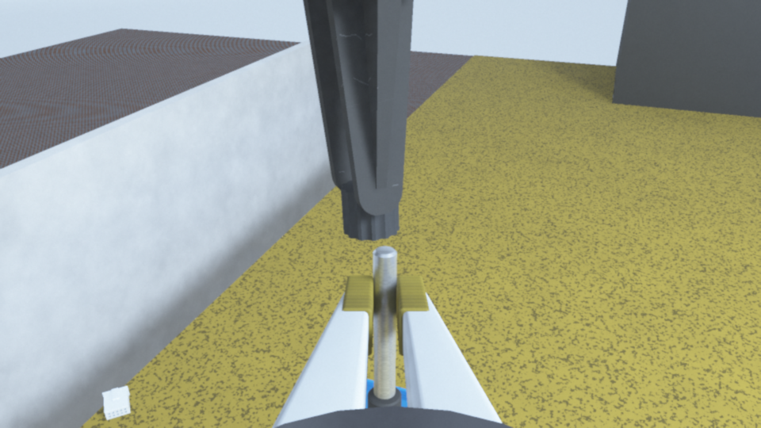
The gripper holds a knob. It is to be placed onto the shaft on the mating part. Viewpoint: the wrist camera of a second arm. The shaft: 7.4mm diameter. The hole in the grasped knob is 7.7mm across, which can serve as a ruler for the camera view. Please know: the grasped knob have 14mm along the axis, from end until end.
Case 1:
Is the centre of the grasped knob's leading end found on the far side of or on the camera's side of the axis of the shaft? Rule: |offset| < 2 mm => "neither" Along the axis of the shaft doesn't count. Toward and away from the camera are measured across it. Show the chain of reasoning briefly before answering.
Leading end at [371, 230], shaft at [385, 250]
Gap along the axis ≈ 4.9 mm
Pushed straight on, it lands at [371, 244]
Its miss has a component of 5.5 px away from the camera
Scale that way ≈ 1.38 px/mm
Offset = 5.5 / 1.38 = 4.0 mm
=> Far side
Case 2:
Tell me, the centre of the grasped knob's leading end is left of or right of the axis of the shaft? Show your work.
Leading end at [371, 230], shaft at [385, 250]
Gap along the axis ≈ 4.9 mm
Pushed straight on, it lands at [371, 244]
Its miss has a component of 13.4 px left
Scale that way ≈ 3.22 px/mm
Offset = 13.4 / 3.22 = 4.2 mm
=> Left
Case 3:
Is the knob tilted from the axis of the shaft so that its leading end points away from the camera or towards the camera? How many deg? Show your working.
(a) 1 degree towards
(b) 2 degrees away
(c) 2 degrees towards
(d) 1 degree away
If it were straight, the knob would be seen about 66° from end-on
It's seen about 68° from end-on
Its tail end leans 68 - 66 = 2° away from the camera, so its leading end points towards the camera
=> c
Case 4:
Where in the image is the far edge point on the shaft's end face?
[384, 246]
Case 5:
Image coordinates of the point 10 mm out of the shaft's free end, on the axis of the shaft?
[385, 220]
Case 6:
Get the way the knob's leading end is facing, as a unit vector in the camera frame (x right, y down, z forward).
[0.04, 0.94, 0.34]
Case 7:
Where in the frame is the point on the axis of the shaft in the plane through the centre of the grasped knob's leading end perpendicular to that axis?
[385, 235]
